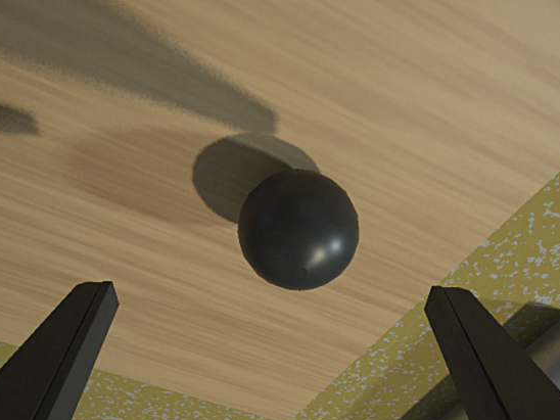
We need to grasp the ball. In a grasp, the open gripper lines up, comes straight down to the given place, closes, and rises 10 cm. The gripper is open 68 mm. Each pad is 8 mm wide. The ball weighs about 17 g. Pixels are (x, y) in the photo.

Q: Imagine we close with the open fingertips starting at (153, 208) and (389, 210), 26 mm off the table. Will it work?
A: No
